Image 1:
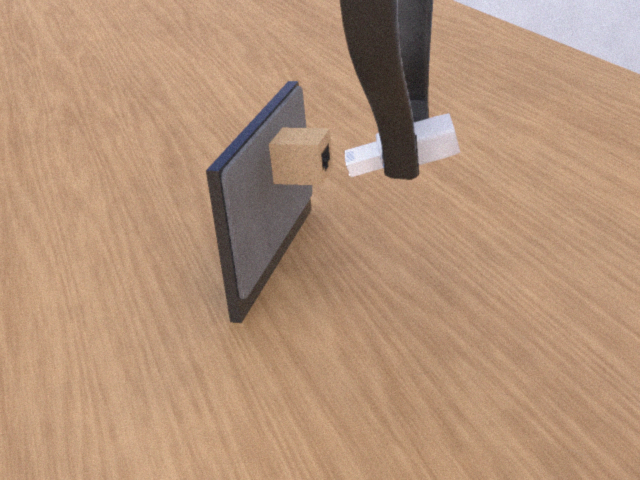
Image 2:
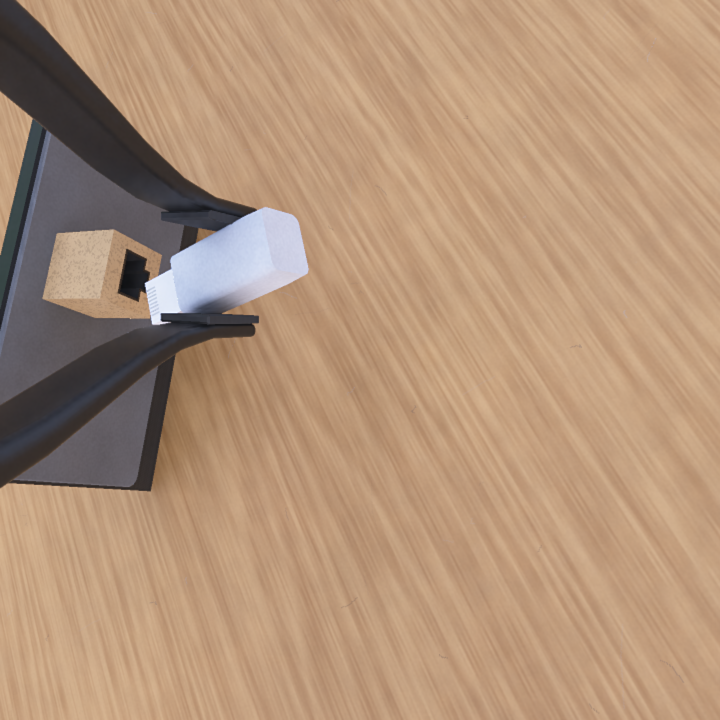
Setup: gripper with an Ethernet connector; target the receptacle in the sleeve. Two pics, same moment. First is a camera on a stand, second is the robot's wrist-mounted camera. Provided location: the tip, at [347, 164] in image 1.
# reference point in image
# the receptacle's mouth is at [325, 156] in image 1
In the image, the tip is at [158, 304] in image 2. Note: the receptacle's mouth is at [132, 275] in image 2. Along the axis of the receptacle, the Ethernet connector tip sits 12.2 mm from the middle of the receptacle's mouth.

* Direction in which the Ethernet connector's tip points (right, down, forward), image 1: [-0.95, 0.26, 0.15]
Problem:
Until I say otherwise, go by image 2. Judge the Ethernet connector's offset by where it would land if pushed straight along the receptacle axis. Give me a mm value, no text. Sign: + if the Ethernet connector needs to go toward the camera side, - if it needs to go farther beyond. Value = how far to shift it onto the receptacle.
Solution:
-3.5
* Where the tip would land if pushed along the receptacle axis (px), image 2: [125, 304]
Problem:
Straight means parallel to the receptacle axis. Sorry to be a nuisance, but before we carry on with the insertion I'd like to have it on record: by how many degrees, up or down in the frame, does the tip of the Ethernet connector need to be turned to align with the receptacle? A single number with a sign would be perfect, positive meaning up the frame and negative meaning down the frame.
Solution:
+18°
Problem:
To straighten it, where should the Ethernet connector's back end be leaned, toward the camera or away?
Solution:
It should be leaned away from the camera.
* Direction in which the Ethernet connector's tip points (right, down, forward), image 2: [-0.80, 0.25, 0.55]
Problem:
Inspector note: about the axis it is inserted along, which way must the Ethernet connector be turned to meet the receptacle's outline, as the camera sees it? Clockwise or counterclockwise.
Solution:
clockwise
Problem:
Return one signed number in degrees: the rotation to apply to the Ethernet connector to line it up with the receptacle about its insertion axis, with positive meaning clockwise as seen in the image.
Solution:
12
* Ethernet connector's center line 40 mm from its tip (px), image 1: [436, 138]
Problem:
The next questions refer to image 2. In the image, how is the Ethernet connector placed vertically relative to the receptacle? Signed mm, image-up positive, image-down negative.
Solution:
-8.2 mm
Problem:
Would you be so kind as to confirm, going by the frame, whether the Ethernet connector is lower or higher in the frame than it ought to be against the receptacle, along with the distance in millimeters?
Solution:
Lower, 8.2 mm
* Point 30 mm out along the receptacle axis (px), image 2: [217, 273]
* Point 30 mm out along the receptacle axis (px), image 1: [391, 158]
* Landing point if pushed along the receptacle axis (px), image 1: [320, 163]
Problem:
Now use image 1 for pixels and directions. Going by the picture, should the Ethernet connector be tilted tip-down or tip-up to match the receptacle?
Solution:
tip-up
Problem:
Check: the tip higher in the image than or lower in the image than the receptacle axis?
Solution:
Lower
